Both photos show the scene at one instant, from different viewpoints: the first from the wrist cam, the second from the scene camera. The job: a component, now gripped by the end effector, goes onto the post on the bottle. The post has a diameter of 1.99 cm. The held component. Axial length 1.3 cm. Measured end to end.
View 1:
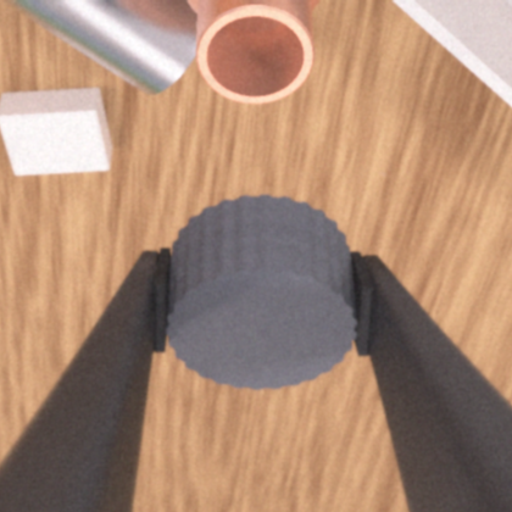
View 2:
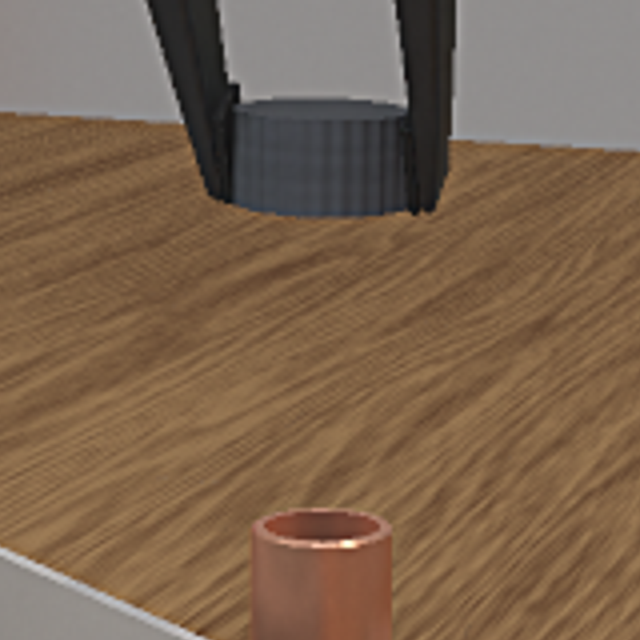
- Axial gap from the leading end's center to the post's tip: 45.8 mm
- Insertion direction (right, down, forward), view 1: [-0.01, -0.75, 0.66]
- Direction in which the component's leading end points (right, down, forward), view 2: [-0.03, 0.98, 0.22]
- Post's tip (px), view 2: (322, 525)
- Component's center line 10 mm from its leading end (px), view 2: (324, 131)
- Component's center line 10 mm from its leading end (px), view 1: (261, 315)
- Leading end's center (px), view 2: (324, 203)
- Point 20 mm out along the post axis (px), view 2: (323, 387)
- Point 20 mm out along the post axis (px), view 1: (256, 136)
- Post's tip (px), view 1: (255, 57)
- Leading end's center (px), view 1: (260, 259)
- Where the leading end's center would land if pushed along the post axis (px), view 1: (256, 57)
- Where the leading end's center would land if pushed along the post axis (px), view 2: (320, 525)
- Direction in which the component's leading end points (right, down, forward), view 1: [0.00, -0.75, 0.66]
